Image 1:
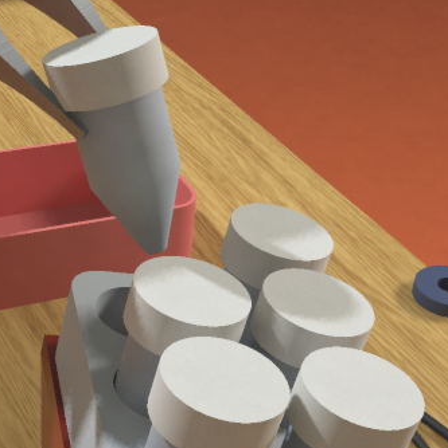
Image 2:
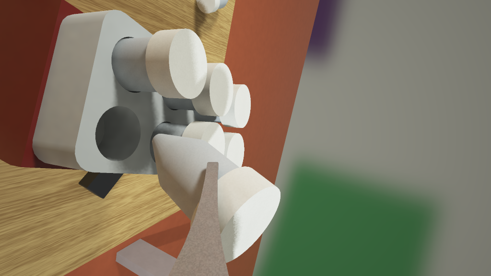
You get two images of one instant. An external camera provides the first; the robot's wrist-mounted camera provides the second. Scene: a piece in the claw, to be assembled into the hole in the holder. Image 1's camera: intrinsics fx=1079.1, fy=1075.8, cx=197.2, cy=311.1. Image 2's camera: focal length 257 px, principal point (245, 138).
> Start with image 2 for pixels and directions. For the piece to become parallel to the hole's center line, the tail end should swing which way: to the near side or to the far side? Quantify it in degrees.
Far side, 14 degrees
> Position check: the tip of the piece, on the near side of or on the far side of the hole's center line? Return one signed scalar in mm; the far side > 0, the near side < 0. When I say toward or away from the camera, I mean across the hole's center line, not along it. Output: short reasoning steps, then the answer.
Image 2: tip at (158, 139), hole at (120, 133)
Image 1: tip at (155, 249), hole at (140, 313)
Let g be the gap along the axis, d the offset away from image 2's camera, and s the offset downward in image 2
s ≈ 0.9 mm
In image 2 it looks 18.0 mm out along the axis: 0.69 g + 0.73 d = 18.0
In image 1 it looks 21.1 mm out along the axis: 0.83 g - 0.51 d - 0.22 s = 21.1
Solving: g = 25.8 mm, d = 0.3 mm
Final answer: 0.3
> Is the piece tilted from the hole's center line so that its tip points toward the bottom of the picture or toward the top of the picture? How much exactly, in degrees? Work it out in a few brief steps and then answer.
Tip at (158, 139)
50 mm back along its center line: (220, 197)
If it were straight, that would be at (249, 150)
The difference has a component of 48.3 px toward the bottom of the picture
At about 2.34 px/mm, that's 48.3 / 2.34 = 20.6 mm
Its tail end leans asin(20.6 / 50) = 24° that way, so its tip points toward the top of the picture
Final answer: Up, 24 degrees
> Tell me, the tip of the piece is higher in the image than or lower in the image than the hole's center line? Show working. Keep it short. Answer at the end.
Tip at (158, 139), hole at (120, 133)
Gap along the axis ≈ 25.8 mm
Pushed straight in, it lands at (120, 135)
Its miss has a component of 1.5 px toward the bottom of the picture
Scale that way ≈ 1.81 px/mm
Offset = 1.5 / 1.81 = 0.8 mm
Final answer: Lower
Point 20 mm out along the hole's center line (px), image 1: (153, 263)
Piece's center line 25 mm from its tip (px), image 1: (136, 177)
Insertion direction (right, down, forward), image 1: [-0.25, 0.80, 0.54]
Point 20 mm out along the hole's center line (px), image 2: (149, 137)
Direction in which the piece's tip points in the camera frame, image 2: [-0.69, -0.47, 0.54]
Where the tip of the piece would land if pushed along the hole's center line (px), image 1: (138, 314)
